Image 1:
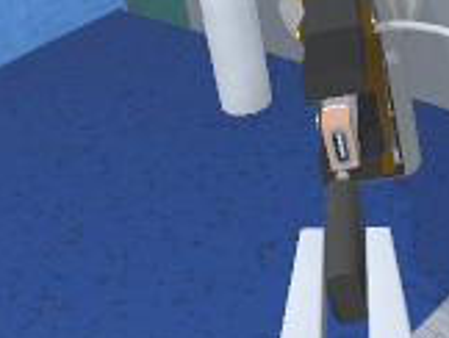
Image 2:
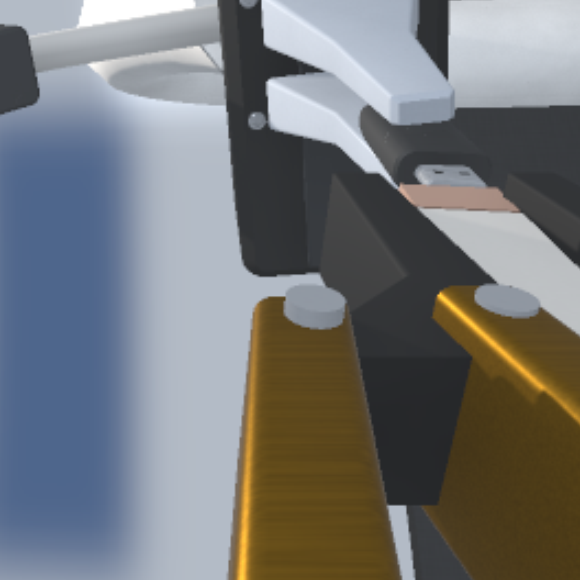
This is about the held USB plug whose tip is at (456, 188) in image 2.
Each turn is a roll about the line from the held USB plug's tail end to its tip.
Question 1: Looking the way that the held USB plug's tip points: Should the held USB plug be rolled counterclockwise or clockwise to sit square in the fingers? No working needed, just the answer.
Clockwise
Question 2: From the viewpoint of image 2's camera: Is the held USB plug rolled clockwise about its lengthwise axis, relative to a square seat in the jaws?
Yes
